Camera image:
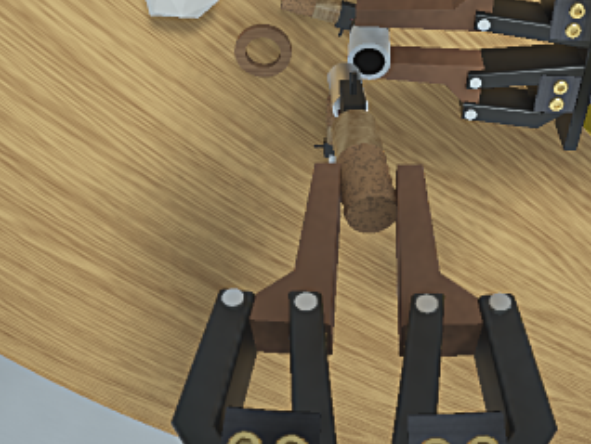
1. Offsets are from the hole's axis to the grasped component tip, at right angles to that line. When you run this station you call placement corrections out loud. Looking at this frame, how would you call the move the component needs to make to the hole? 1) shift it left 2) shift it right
2
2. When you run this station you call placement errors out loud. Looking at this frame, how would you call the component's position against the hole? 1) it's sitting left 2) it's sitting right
1
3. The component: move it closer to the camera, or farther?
Farther
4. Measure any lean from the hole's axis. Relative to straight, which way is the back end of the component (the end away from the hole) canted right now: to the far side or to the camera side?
Camera side
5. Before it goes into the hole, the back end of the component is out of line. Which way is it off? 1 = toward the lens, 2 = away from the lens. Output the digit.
1
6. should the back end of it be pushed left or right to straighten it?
left
